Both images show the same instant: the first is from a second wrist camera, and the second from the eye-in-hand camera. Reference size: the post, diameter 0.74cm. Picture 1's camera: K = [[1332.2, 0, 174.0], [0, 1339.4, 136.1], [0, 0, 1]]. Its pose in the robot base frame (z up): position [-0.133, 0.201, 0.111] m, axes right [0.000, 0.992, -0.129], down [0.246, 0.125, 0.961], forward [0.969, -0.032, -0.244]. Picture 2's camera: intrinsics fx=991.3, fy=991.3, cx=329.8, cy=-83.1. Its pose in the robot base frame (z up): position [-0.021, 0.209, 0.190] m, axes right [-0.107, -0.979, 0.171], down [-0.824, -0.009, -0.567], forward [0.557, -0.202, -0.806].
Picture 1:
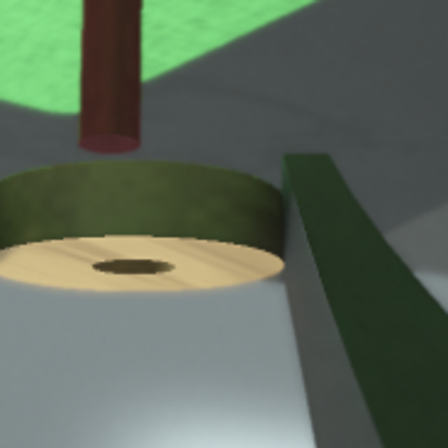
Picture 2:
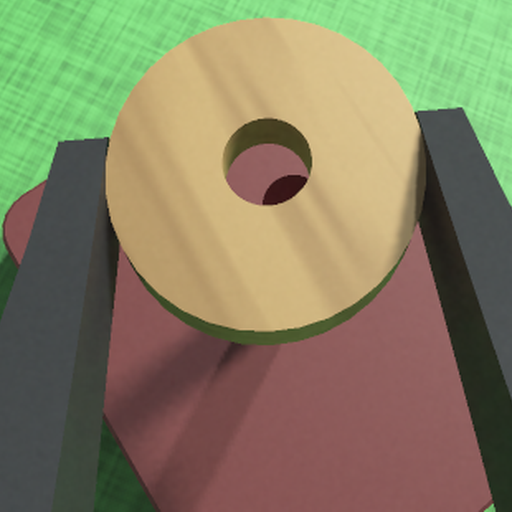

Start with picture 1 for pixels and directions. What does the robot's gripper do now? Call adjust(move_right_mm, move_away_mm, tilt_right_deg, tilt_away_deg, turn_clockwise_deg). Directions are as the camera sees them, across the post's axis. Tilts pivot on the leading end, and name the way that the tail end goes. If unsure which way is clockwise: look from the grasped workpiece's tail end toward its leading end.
adjust(-3.0, -1.0, 0, -3, 0)
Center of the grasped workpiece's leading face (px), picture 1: x=134, y=197
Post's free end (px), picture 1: x=109, y=144
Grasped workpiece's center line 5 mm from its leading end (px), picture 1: x=134, y=240
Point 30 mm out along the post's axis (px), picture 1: x=103, y=408
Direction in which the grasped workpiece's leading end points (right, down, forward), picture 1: [0.00, -0.96, 0.28]
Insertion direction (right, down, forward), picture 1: [0.00, -0.95, 0.32]
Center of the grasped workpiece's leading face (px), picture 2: x=267, y=184
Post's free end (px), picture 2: x=293, y=205
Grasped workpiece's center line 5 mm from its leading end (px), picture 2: x=267, y=170
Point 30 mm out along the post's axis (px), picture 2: x=301, y=124
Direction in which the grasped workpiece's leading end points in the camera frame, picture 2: [-0.05, 0.54, 0.84]
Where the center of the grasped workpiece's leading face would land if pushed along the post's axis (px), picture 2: x=267, y=198
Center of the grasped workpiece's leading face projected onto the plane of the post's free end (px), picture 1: x=135, y=147

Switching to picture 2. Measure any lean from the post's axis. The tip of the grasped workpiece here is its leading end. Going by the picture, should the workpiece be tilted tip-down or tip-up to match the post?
tip-up
